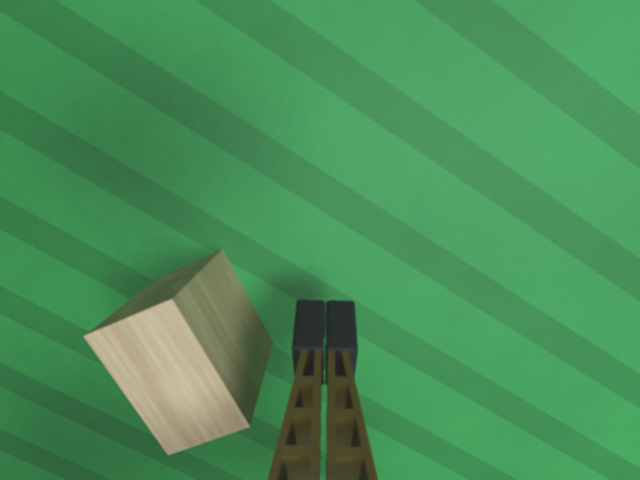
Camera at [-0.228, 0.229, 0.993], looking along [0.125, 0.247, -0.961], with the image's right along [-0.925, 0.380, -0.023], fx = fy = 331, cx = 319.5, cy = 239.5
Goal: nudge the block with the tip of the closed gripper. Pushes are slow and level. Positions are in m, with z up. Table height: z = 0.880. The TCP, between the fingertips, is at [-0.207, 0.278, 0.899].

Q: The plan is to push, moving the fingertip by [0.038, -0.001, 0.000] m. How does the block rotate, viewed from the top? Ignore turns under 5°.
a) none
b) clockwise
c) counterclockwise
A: b

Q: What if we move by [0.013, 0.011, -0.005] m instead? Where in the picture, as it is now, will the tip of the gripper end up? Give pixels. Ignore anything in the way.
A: [303, 350]

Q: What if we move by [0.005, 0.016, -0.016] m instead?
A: [329, 337]
